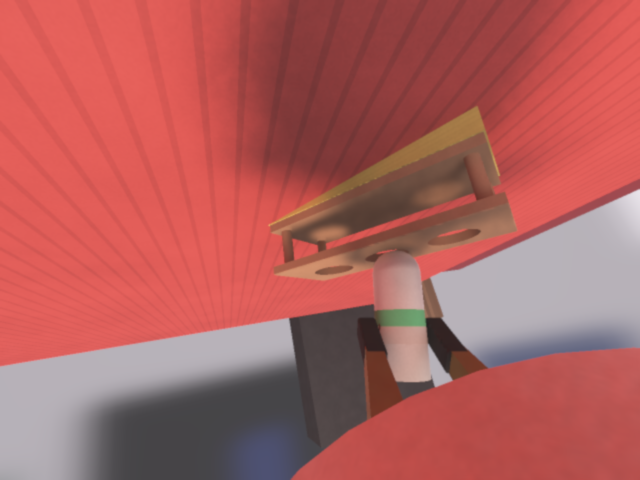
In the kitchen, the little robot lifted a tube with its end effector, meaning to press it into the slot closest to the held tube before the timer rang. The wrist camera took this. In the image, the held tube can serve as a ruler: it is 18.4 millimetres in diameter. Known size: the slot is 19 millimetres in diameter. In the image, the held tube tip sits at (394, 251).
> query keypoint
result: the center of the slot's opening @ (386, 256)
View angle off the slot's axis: 77.3°
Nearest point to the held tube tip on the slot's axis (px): (386, 257)
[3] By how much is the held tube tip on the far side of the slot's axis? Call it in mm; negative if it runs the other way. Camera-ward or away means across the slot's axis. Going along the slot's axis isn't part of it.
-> -8.1
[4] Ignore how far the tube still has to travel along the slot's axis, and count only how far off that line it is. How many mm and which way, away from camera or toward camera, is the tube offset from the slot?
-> 8.1 mm toward the camera.
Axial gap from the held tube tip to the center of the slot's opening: 0.6 mm
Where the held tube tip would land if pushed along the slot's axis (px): (394, 250)
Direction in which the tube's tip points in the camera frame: [0.00, -0.96, 0.29]
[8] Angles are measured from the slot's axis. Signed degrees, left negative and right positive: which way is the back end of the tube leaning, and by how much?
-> -7.1°
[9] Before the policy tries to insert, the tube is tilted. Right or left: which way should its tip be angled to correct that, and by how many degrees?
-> Left, 7.1 degrees
